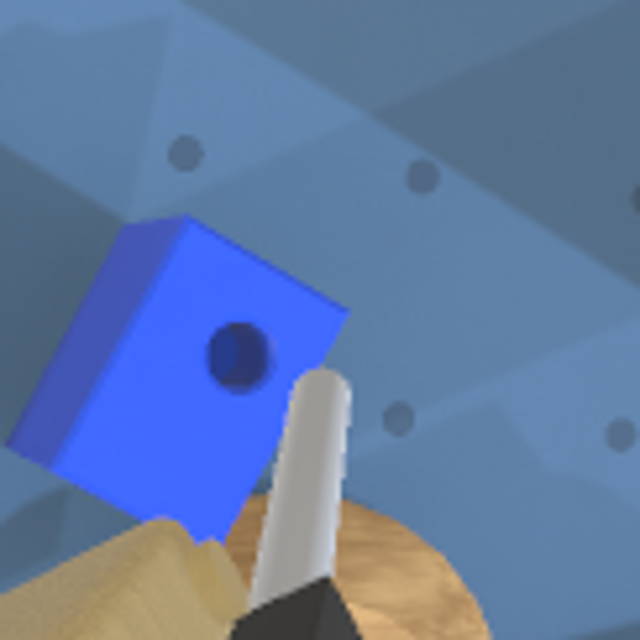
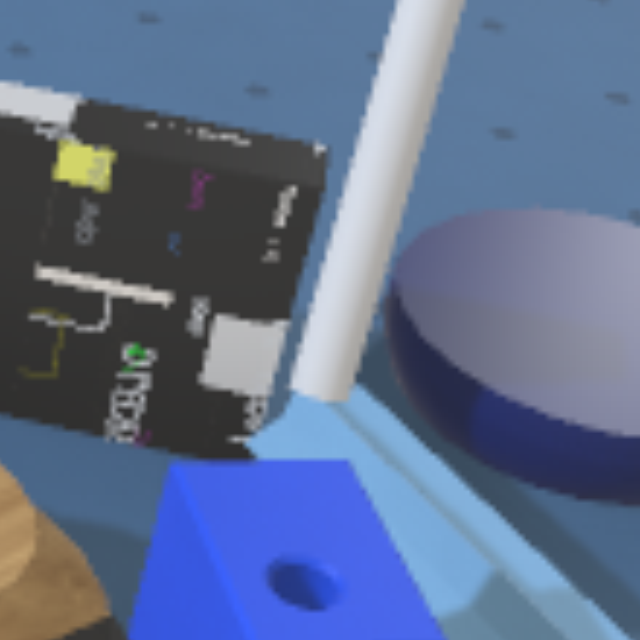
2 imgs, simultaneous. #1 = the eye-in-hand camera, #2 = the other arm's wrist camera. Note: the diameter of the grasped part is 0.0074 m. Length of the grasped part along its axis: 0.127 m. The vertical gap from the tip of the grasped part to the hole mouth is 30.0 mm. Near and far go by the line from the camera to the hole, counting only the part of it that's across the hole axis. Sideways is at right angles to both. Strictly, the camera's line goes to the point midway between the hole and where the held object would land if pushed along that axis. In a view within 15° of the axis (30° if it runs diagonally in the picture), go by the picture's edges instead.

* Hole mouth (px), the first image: (240, 355)
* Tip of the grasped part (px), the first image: (321, 396)
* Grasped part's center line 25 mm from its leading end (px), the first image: (312, 450)
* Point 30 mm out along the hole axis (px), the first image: (299, 362)
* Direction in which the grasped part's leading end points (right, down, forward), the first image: [0.12, -0.37, 0.92]
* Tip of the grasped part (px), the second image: (318, 392)
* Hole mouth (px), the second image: (305, 582)
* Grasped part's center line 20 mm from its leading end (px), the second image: (362, 239)
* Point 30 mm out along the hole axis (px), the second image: (360, 403)
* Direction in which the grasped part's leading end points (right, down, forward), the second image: [-0.19, 0.94, 0.29]
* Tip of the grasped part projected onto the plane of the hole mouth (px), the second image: (267, 571)
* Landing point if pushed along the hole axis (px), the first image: (260, 386)
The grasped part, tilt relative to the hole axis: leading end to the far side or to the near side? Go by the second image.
Near side
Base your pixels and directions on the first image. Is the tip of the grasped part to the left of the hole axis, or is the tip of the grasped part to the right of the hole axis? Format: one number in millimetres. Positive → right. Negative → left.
2.9
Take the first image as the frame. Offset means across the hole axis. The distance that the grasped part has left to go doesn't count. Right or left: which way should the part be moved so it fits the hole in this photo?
left
